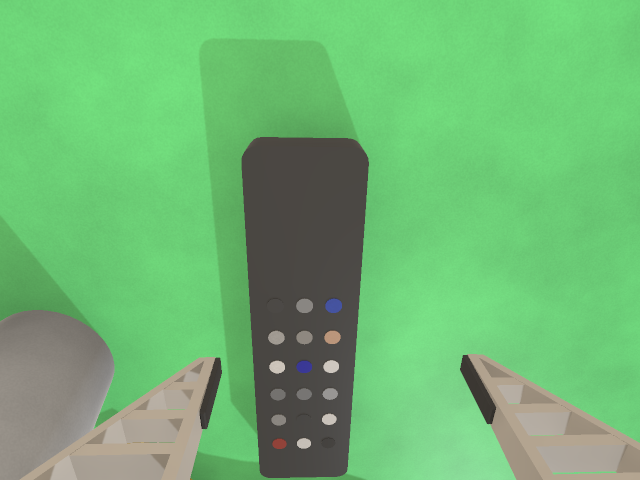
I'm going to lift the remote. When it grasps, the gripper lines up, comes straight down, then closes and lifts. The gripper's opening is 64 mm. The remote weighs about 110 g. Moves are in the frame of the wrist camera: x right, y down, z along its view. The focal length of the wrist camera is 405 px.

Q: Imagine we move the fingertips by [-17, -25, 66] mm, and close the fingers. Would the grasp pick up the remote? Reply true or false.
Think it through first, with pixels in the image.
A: Open fingertips: [218, 259] and [367, 258]
Their height above the table: 4 mm
Way in: clear.
The fingers overlap it by 14 mm from their tips.
Width at the pads: 44 mm
Once gripped, the pads press on it head-on.
Weight: about 110 g
Center of mass: [304, 331], 34 mm horizontally from the middle of where it's gripped
The pads can hold that.
Answer: true

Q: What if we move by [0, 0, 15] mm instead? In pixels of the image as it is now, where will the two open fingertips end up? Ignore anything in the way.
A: [233, 349] and [443, 347]

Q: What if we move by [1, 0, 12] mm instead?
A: [233, 351] and [448, 349]

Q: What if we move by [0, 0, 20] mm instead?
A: [236, 345] and [439, 343]

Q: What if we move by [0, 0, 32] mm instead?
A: [244, 336] and [429, 334]

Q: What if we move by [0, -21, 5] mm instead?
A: [225, 283] and [455, 282]

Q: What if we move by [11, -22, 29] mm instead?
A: [274, 271] and [463, 270]

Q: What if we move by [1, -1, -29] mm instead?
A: [187, 405] and [515, 400]

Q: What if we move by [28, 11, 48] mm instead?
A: [326, 354] and [490, 352]
